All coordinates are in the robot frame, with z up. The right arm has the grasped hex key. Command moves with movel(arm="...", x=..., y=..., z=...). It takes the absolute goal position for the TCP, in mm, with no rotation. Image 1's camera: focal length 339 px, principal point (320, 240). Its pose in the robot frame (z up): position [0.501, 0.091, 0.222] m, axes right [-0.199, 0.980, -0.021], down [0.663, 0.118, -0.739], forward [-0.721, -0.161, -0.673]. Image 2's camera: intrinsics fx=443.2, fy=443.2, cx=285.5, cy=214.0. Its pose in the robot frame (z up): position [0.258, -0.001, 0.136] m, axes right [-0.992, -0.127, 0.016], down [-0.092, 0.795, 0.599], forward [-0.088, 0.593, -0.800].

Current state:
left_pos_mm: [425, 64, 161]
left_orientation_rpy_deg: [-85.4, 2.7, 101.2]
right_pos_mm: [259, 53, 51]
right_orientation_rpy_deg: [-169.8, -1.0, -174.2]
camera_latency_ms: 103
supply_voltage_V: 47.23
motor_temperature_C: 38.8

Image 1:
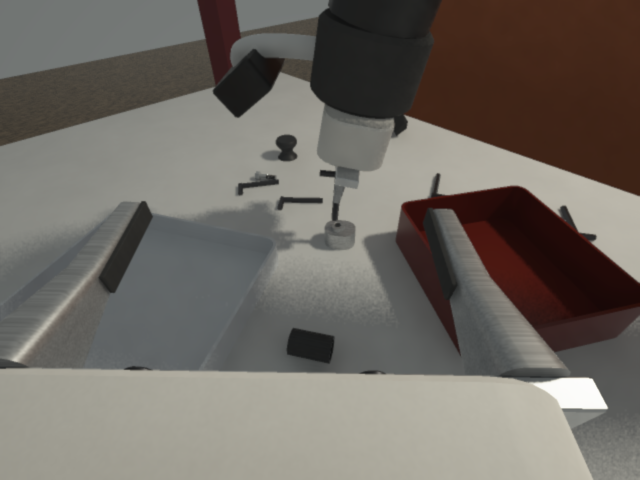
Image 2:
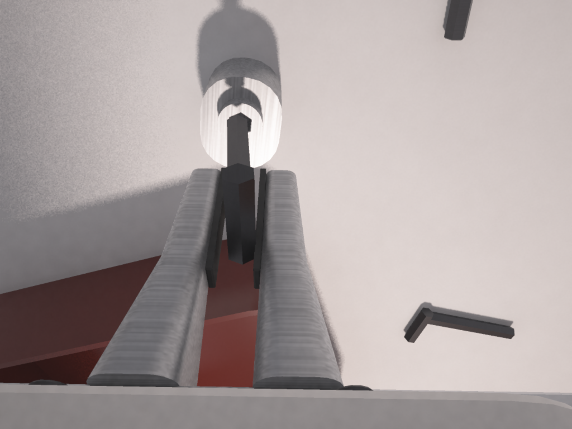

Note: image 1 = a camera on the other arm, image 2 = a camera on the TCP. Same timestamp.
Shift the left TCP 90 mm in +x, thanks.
movel(arm="left", x=515, y=64, z=161)
